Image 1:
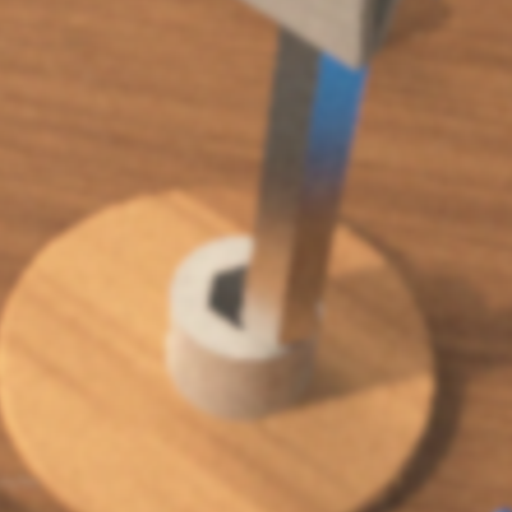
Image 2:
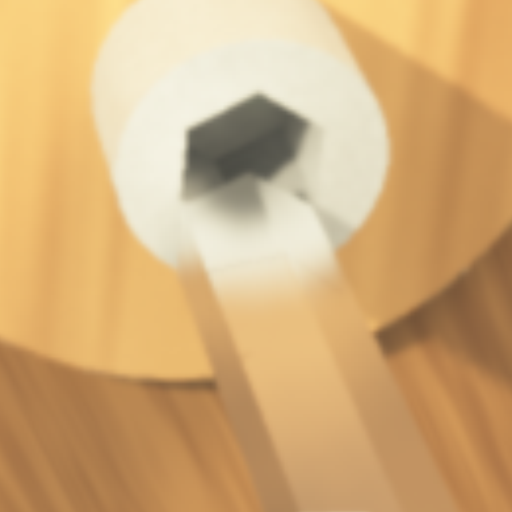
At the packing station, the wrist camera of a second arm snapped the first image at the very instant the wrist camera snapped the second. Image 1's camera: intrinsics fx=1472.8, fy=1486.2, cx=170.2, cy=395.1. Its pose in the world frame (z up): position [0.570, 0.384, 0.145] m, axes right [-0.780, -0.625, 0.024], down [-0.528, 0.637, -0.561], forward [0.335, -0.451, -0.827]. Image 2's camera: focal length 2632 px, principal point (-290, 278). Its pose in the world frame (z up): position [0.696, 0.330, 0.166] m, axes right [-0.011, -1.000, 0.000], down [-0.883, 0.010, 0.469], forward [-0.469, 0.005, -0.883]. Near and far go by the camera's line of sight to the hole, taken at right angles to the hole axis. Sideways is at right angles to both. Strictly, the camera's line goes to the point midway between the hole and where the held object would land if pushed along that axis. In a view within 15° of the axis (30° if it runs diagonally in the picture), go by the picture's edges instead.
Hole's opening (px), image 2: (251, 164)

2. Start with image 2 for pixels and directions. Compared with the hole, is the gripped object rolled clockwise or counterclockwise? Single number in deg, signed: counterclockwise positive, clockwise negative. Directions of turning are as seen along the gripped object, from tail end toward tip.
0
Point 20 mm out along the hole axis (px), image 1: (261, 171)
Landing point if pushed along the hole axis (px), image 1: (279, 319)
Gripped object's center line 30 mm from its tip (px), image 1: (311, 118)

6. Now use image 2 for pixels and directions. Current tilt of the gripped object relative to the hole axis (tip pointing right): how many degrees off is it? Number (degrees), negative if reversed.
-1

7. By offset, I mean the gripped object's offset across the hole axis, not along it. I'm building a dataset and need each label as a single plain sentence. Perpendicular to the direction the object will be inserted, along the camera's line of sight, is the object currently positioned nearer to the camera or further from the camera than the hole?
It is positioned further from the camera.

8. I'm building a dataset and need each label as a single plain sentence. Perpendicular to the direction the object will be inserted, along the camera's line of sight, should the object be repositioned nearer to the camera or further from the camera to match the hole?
It should be repositioned nearer to the camera.
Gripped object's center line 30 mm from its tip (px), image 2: (348, 490)

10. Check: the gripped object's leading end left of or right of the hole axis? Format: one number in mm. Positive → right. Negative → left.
-2

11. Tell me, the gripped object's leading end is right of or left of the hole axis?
Left
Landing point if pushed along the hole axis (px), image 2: (239, 231)
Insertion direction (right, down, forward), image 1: [-0.02, 0.56, 0.83]
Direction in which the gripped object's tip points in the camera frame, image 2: [-0.01, -0.47, 0.88]
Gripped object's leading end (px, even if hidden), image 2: (241, 235)
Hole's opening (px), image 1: (247, 295)
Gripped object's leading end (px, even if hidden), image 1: (280, 316)
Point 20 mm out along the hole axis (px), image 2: (316, 316)

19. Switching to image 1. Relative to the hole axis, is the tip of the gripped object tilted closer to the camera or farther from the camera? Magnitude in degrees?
Closer, 1°
